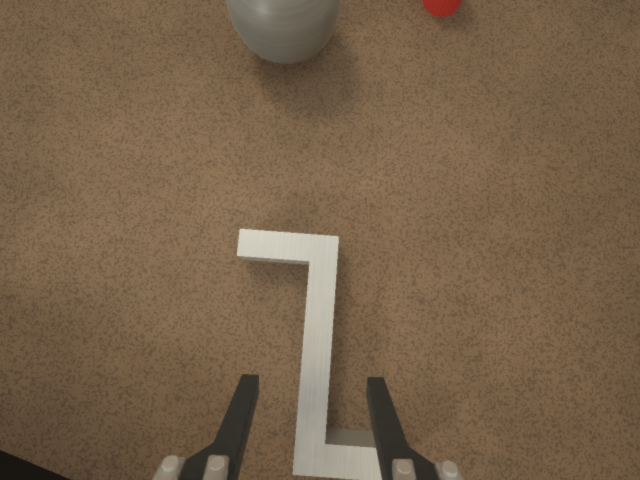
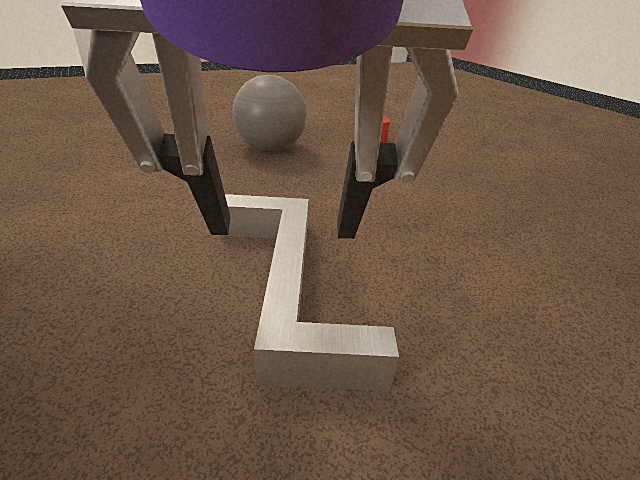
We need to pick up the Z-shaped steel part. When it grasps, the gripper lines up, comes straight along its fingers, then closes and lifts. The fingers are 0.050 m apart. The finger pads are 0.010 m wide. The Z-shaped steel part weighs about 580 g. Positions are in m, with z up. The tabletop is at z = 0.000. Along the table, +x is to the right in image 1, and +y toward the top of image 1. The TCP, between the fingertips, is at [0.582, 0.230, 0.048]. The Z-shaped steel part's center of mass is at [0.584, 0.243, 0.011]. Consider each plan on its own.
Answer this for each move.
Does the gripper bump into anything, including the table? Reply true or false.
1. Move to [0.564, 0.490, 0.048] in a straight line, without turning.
true
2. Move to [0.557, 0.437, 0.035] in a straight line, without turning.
true
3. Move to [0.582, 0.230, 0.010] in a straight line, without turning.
false
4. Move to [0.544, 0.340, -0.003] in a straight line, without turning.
true
